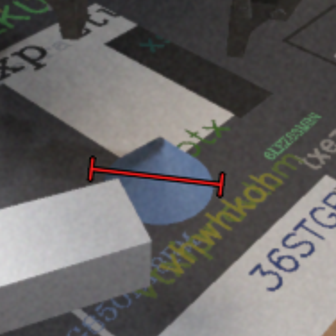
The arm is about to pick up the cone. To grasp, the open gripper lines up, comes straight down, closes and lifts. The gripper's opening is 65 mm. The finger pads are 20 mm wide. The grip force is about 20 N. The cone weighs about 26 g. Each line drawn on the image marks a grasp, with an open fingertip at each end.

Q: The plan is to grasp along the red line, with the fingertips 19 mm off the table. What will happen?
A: It slips out of the fingers as they lift.
